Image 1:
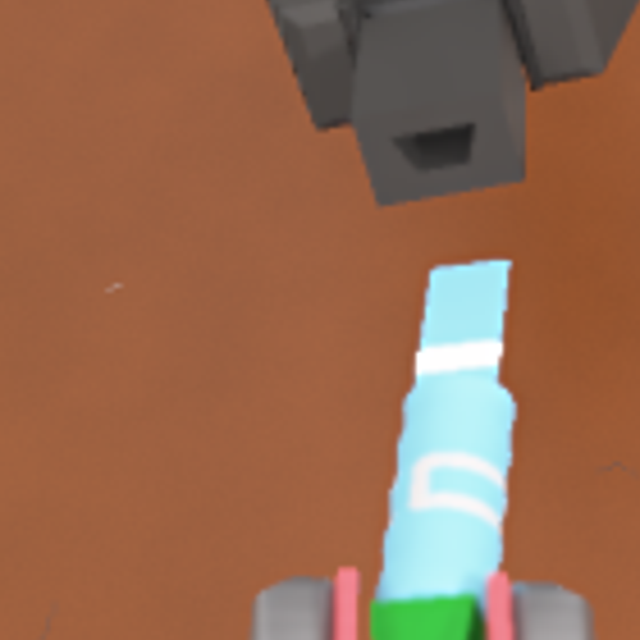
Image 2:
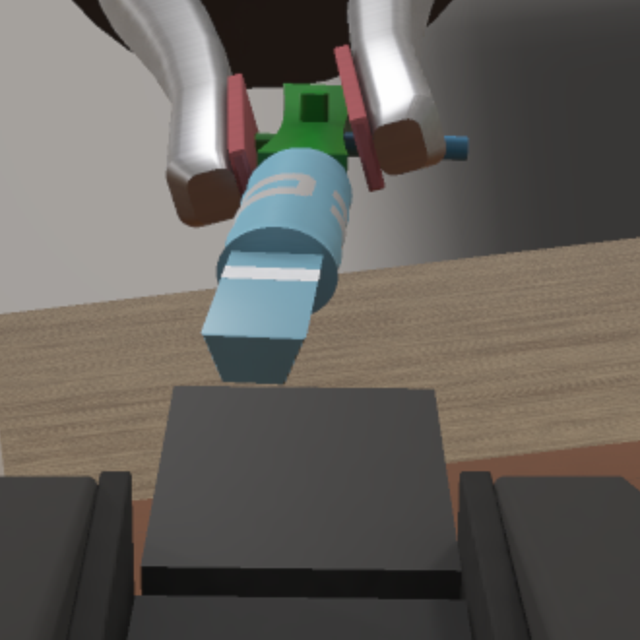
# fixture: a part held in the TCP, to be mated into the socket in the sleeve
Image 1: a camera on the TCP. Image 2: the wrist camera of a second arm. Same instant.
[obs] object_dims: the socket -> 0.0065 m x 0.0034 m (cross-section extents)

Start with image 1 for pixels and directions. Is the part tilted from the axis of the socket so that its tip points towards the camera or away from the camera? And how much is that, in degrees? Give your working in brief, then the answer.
Tip at (475, 278)
30 mm back along its center line: (434, 608)
If it were straight, that would be at (465, 587)
The difference has a component of 24.6 px away from the camera
At about 12.78 px/mm, that's 24.6 / 12.78 = 1.9 mm
Its back end leans asin(1.9 / 30) = 4° that way, so its tip points towards the camera
Final answer: Towards, 4 degrees
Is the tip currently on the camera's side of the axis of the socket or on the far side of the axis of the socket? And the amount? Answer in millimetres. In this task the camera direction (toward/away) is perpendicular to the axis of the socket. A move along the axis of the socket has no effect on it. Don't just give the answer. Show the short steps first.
Image 1: tip at (475, 278), socket at (437, 150)
Image 2: tip at (253, 360), socket at (303, 471)
Let g be the gap along the axis, d the offset away from image 1's camera, and s the offset to the right in image 1
s ≈ 3.1 mm
In image 1 it looks 8.7 mm out along the axis: 0.57 g + 0.82 d - 0.01 s = 8.7
In image 2 it looks 5.6 mm out along the axis: 0.49 g - 0.83 d - 0.25 s = 5.6
Solving: g = 14.3 mm, d = 0.7 mm
Final answer: Far side, 0.7 mm
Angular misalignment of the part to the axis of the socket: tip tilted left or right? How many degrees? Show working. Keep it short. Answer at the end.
Tip at (475, 278)
30 mm back along its center line: (434, 608)
If it were straight, that would be at (465, 587)
The difference has a component of 29.2 px left
At about 16.71 px/mm, that's 29.2 / 16.71 = 1.7 mm
Its back end leans asin(1.7 / 30) = 3° that way, so its tip points right
Final answer: Right, 3 degrees
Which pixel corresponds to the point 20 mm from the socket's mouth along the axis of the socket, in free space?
(428, 318)
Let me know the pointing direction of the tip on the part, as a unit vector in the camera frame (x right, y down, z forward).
[0.13, -0.47, 0.87]
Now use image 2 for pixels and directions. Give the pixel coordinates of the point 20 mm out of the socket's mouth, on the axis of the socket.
(306, 290)
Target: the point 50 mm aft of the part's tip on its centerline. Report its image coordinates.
(320, 118)
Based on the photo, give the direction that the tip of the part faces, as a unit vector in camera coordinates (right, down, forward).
[-0.10, 0.22, -0.97]
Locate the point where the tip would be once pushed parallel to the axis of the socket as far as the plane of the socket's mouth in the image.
(240, 502)
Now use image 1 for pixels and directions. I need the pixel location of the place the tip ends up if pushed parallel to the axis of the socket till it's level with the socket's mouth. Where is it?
(479, 160)
